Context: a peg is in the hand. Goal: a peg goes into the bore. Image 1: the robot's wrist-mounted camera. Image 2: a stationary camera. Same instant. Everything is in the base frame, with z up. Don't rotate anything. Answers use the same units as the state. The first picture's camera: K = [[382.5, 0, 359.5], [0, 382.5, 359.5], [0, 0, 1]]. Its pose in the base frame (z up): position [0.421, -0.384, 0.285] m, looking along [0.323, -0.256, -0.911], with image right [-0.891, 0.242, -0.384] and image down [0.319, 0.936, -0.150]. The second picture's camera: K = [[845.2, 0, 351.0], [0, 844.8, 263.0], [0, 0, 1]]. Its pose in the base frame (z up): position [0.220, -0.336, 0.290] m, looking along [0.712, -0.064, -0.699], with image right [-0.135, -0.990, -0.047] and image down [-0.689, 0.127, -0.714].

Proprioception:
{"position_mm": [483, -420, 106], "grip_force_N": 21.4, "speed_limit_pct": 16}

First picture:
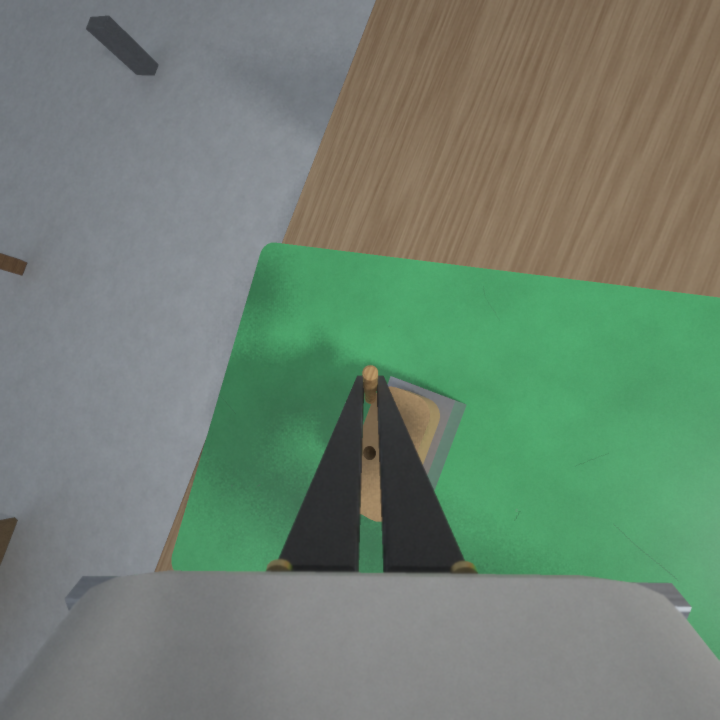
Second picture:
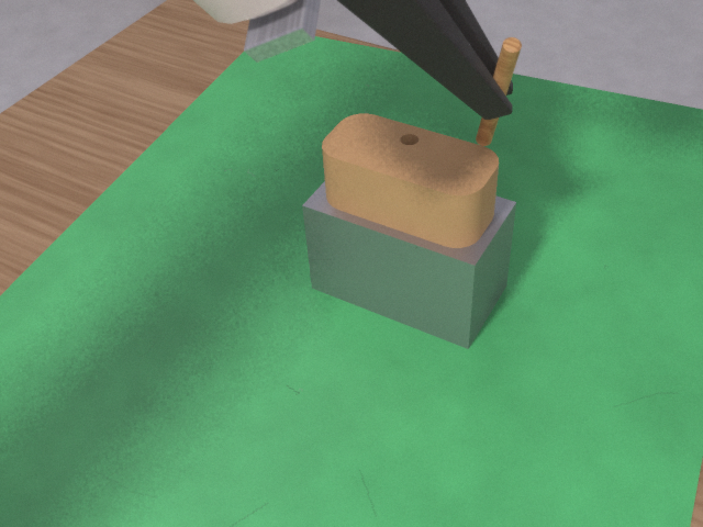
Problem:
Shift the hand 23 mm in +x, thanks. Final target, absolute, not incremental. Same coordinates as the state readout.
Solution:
[506, -420, 106]
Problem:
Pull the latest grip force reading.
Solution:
21.4 N
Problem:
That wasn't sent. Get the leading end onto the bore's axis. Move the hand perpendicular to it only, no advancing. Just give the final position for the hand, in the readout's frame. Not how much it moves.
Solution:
[492, -391, 106]
